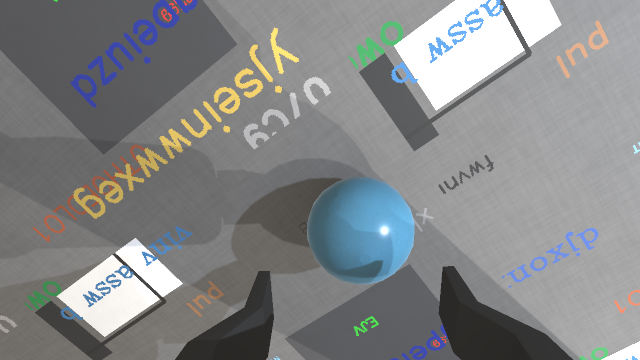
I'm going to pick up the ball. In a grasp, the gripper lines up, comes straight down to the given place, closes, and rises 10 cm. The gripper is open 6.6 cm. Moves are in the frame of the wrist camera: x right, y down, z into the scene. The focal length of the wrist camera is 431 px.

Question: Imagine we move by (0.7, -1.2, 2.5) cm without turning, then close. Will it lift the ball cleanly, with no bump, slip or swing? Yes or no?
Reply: No

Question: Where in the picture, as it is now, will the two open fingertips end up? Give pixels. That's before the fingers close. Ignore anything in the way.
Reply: (293, 254) and (440, 250)

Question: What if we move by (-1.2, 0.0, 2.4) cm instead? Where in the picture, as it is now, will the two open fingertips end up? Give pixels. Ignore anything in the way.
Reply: (251, 280) and (399, 277)

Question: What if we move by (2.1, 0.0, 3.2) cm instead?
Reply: (325, 276) and (467, 272)

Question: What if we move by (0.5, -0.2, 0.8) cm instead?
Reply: (286, 284) and (447, 280)

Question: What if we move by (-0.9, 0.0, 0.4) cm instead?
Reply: (251, 292) and (415, 288)
